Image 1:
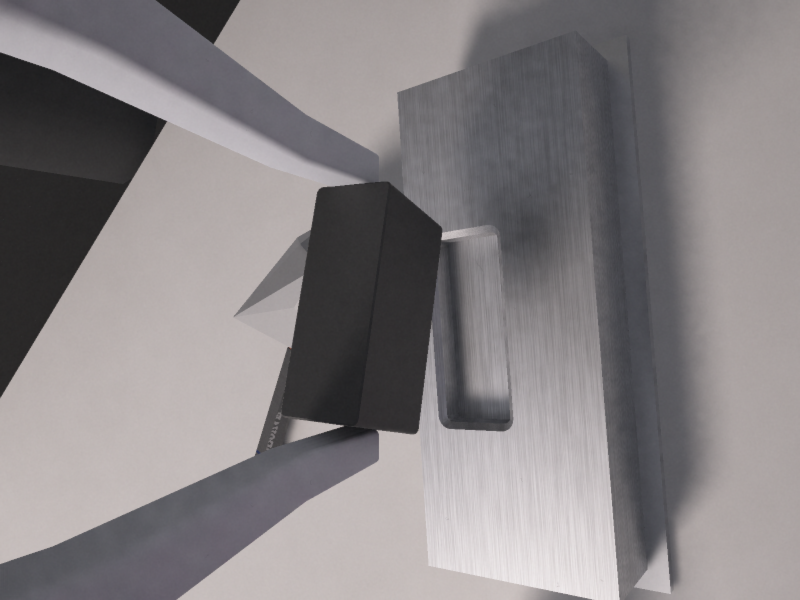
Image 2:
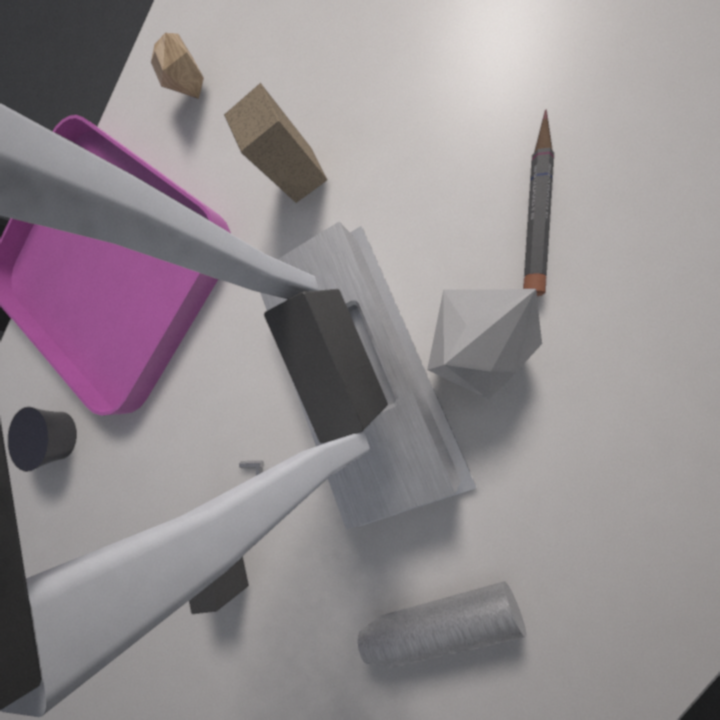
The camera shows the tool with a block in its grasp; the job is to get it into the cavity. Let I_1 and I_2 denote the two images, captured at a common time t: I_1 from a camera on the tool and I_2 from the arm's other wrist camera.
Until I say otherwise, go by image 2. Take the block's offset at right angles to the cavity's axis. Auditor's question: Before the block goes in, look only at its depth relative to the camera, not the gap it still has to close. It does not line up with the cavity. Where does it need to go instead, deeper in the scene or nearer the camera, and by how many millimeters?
Deeper in the scene, 5 mm
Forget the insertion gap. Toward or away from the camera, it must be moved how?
Away from the camera
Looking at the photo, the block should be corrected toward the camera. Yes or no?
No
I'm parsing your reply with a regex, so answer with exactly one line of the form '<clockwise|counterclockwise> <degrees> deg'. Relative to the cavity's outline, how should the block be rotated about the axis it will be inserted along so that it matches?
counterclockwise 4 deg
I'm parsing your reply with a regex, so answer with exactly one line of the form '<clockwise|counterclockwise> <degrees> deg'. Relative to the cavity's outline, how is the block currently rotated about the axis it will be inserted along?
clockwise 4 deg
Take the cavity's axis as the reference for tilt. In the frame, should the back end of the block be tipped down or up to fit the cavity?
up
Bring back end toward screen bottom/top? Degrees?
Toward screen top, 16°
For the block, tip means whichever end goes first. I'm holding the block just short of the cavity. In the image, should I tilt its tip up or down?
Down
